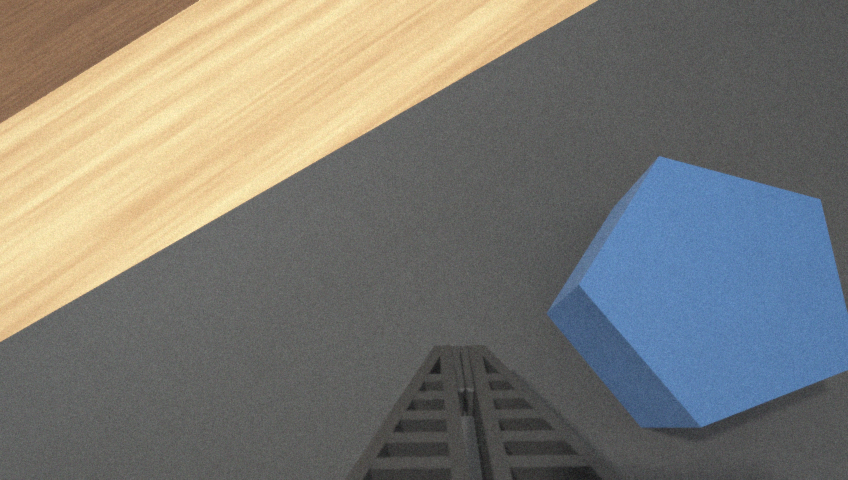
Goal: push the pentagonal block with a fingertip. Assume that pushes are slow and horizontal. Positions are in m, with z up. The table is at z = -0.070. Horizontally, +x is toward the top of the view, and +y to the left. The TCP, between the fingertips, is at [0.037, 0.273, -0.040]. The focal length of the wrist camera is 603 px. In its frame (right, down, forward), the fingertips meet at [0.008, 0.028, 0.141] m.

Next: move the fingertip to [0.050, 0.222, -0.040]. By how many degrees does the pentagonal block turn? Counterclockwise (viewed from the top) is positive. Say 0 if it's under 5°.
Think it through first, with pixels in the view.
The push goes from [459, 357] to [668, 303].
In the view, it goes mostly right.
The center of mass is at [689, 297]. Projected to the push's height, it's at [710, 287].
The push's line passes through the center of mass.
Pushing right, through the center of mass, slides it with almost no turn.
Answer: 0

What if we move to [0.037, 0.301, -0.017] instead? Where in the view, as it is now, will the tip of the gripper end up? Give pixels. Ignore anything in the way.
[320, 344]

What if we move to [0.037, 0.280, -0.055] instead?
[427, 364]

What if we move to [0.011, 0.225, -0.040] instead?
[676, 477]

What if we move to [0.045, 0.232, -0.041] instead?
[627, 325]

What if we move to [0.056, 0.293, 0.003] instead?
[359, 221]
